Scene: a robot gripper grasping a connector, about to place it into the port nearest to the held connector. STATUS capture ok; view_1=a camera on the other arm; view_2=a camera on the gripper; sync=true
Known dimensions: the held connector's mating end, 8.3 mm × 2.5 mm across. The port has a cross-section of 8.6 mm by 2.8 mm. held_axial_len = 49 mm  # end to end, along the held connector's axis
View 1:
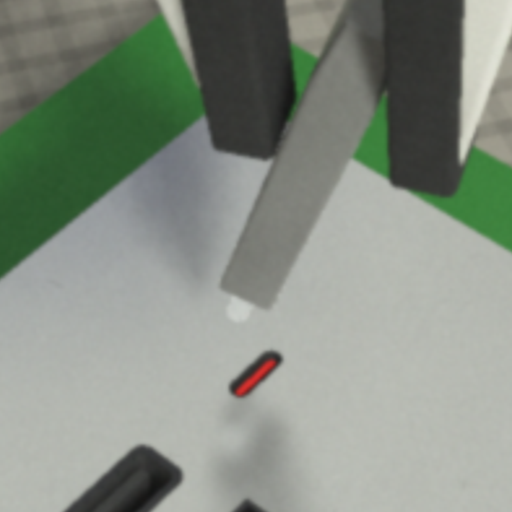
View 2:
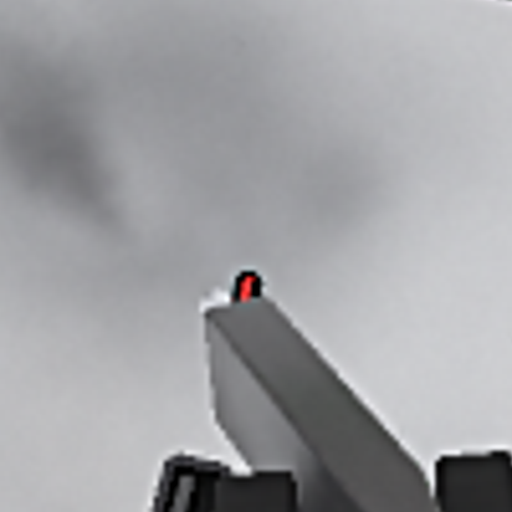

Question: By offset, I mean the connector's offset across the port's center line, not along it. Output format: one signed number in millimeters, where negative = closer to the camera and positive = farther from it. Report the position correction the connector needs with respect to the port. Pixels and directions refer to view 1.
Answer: -3.0
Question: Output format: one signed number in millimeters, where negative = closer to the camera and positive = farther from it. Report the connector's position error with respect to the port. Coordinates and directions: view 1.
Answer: 3.0
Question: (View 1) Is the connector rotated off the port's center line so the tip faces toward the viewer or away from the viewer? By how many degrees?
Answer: 9 degrees away
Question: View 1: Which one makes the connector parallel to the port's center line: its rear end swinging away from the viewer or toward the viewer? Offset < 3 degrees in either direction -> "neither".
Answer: Away
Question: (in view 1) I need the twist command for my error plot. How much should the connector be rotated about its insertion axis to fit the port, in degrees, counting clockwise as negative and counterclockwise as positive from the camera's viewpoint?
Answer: -21°
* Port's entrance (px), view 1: (255, 373)
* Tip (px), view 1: (245, 294)
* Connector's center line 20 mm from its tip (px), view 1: (293, 194)
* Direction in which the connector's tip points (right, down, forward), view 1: [-0.18, 0.37, 0.91]
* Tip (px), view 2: (217, 329)
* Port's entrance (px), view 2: (241, 311)
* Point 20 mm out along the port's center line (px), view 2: (255, 385)
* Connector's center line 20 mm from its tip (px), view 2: (289, 418)
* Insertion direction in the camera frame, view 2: [-0.11, -0.36, 0.93]
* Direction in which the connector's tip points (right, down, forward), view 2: [-0.36, -0.40, 0.84]
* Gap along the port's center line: 10.8 mm
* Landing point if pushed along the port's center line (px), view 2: (212, 291)
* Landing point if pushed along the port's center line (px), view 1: (242, 352)
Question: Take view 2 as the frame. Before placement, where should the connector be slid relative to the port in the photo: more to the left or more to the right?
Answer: It should be slid more to the right.
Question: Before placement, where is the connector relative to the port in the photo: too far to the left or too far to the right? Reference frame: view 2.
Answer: It's too far to the left.
